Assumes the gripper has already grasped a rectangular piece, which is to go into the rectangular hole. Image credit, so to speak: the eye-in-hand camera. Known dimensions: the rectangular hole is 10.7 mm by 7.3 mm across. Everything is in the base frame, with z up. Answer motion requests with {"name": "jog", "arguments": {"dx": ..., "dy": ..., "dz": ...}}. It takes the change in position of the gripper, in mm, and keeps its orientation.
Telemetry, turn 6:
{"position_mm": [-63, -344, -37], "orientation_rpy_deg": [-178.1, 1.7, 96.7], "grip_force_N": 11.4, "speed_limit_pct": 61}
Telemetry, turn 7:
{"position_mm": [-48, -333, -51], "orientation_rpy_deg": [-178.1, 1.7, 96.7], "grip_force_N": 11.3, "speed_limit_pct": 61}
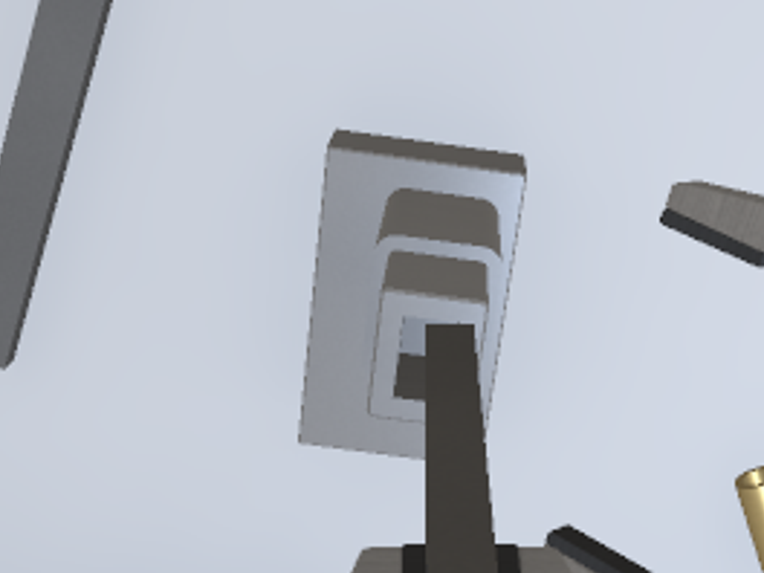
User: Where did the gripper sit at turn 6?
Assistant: [-63, -344, -37]

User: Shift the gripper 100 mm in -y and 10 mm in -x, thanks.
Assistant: {"name": "jog", "arguments": {"dx": -10, "dy": -100, "dz": 0}}
